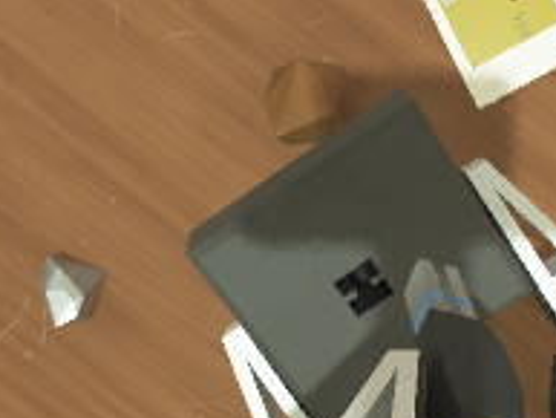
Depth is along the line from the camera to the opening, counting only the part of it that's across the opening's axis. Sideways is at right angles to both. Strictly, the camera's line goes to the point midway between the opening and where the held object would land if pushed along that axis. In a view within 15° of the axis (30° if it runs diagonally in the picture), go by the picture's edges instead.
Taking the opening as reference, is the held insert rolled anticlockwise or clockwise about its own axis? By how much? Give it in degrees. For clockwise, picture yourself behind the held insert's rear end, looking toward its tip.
anticlockwise, 38°

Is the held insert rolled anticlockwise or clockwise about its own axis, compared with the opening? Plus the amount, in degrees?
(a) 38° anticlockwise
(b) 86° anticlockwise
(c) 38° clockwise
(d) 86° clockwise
a

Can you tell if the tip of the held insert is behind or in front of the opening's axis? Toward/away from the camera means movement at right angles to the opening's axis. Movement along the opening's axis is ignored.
in front

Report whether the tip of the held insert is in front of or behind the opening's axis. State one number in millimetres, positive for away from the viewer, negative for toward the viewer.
-1

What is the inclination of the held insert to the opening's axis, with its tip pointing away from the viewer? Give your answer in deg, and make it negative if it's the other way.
-13

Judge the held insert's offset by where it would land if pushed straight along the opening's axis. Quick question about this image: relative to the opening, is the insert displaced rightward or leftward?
It's displaced rightward.

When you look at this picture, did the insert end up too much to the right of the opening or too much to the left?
right

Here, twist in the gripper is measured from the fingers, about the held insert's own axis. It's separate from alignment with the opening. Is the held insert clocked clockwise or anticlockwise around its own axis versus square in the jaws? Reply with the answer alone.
clockwise

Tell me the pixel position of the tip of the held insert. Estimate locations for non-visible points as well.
(429, 280)

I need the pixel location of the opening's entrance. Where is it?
(364, 288)

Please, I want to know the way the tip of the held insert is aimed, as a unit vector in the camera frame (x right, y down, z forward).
[-0.18, -0.57, 0.80]

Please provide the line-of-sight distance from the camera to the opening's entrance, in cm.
16.4 cm

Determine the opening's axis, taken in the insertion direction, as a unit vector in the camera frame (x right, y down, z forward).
[-0.17, -0.36, 0.92]

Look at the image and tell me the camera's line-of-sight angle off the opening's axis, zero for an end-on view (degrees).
18°

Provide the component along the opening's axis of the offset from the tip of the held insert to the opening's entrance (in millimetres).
12 mm

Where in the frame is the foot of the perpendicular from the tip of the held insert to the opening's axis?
(372, 312)
